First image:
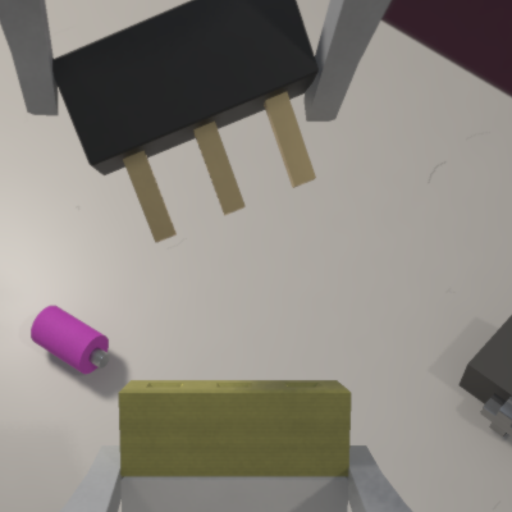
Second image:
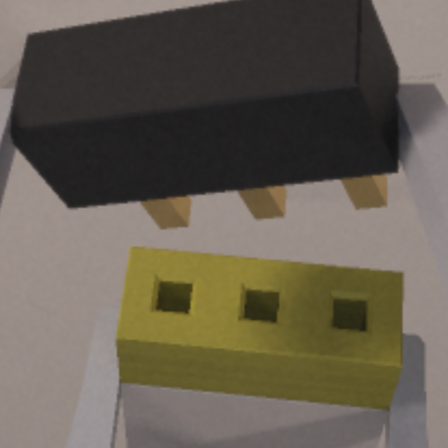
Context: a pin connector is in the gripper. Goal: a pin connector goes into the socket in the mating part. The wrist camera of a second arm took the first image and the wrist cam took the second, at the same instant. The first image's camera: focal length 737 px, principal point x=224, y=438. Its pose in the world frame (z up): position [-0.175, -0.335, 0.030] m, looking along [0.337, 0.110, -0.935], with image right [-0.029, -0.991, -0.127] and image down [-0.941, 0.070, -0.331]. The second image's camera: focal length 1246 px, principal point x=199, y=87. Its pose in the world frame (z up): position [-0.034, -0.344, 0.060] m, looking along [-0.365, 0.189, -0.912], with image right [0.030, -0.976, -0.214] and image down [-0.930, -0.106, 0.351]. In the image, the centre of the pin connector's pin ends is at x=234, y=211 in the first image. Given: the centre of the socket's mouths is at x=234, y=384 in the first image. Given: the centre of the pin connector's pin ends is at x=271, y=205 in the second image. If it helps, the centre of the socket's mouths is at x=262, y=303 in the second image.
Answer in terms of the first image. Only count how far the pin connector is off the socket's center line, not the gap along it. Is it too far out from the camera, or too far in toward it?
Too far in toward the camera, 2.4 mm.
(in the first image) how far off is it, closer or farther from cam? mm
closer, 2.4 mm
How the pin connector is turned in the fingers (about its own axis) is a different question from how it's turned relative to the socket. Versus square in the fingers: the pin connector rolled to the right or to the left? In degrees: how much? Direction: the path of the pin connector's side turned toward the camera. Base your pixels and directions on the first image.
left, 7°
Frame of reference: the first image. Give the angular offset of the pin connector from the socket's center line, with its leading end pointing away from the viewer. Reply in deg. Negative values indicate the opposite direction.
2
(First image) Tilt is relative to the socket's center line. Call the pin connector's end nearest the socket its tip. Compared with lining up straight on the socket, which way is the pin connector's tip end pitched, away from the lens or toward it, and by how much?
Away from the lens, 2°
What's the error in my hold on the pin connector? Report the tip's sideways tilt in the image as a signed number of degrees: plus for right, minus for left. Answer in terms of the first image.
21°
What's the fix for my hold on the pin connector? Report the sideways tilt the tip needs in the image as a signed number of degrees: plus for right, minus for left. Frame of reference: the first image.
-21°
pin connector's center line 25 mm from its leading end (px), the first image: x=177, y=54
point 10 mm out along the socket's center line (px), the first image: x=234, y=326
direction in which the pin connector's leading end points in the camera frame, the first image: [0.36, 0.91, 0.22]
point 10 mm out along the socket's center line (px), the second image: x=265, y=266
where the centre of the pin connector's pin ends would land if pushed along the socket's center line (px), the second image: x=260, y=318
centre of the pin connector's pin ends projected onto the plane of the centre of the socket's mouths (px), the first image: x=234, y=386
